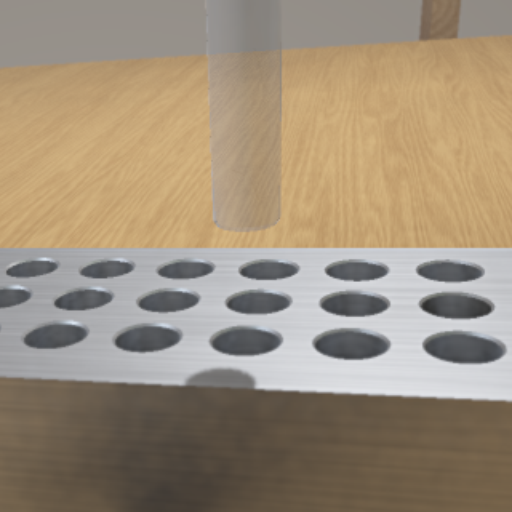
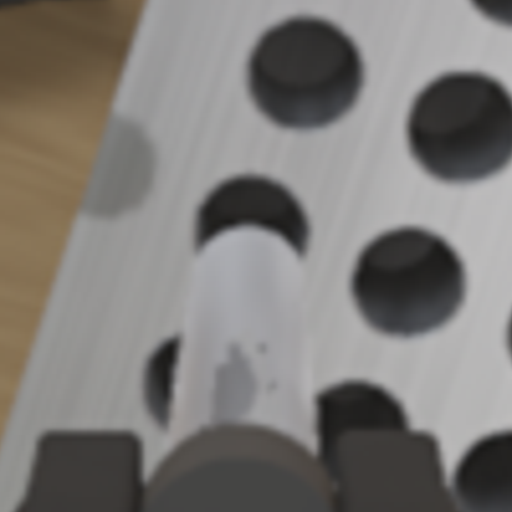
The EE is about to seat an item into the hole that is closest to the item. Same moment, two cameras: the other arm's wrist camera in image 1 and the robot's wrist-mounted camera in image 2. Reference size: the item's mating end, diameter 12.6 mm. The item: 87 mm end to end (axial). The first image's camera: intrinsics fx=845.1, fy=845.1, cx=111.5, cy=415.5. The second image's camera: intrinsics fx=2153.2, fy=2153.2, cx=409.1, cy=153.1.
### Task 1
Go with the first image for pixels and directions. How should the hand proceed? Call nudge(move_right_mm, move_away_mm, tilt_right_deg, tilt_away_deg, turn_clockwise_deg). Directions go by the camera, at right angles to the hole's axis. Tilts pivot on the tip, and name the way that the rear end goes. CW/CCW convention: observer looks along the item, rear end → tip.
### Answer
nudge(-0.5, 0.1, 0, 0, 0)
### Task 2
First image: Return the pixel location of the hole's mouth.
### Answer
(245, 340)
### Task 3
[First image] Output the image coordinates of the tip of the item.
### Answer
(246, 222)
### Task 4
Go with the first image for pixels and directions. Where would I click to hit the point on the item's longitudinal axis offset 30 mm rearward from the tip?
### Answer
(244, 51)
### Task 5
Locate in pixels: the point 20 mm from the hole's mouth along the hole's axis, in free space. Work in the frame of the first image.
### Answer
(244, 245)
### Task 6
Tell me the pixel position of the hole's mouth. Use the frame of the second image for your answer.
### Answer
(250, 232)
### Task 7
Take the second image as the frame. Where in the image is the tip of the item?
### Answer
(247, 281)
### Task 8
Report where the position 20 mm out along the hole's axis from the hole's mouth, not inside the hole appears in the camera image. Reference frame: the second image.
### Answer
(249, 268)
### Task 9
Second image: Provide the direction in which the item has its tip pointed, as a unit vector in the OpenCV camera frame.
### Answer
[-0.07, -0.17, 0.98]
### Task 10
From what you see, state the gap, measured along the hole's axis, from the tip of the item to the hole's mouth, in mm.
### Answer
24 mm
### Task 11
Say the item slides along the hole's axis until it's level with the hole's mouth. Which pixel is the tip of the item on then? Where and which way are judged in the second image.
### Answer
(249, 235)
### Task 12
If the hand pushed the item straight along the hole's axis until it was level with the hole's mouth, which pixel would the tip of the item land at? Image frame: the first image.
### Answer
(248, 340)
